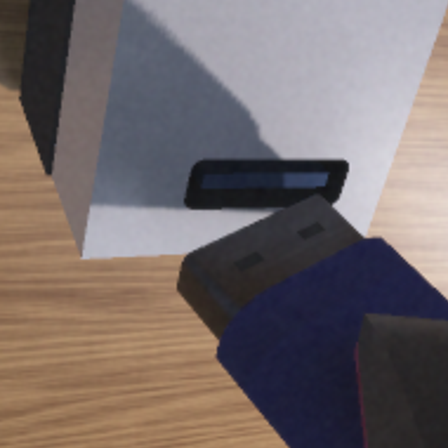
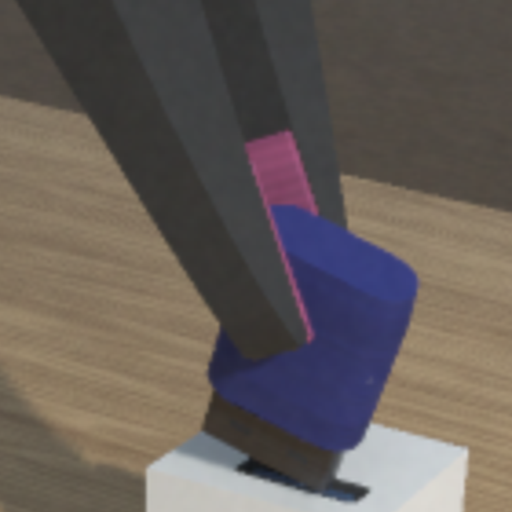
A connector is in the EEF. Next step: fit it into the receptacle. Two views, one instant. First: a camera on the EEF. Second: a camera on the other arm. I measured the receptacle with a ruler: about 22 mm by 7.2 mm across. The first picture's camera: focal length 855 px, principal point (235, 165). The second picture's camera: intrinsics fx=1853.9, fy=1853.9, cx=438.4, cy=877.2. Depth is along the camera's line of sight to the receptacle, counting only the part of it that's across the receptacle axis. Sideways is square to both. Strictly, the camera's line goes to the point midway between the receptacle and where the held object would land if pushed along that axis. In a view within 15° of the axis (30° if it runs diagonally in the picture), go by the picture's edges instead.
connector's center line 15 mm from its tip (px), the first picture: (333, 328)
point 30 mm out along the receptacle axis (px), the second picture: (311, 293)
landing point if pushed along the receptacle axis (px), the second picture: (268, 483)
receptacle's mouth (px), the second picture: (302, 479)
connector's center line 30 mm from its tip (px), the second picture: (323, 297)

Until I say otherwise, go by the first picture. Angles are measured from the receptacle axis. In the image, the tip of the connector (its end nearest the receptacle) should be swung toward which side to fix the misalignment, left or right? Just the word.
right
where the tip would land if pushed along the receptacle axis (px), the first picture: (234, 214)
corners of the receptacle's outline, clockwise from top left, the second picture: (230, 470), (252, 455), (374, 488), (354, 505)

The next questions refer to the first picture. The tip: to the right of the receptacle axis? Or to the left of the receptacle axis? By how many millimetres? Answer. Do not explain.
left, 6 mm

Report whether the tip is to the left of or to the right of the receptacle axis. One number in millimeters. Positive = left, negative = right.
6

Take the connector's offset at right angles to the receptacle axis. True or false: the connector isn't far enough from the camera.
False

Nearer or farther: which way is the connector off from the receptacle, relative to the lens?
Farther
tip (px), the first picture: (250, 239)
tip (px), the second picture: (269, 451)
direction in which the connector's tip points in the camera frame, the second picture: [-0.33, 0.56, 0.76]

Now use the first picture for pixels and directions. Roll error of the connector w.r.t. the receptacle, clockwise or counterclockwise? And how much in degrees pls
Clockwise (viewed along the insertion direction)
counterclockwise, 9°

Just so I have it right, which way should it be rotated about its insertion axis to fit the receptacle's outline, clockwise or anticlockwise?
Clockwise
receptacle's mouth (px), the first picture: (269, 184)

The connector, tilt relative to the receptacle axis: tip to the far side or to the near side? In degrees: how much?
near side, 20°

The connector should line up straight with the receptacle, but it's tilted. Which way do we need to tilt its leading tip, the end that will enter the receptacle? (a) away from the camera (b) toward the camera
a
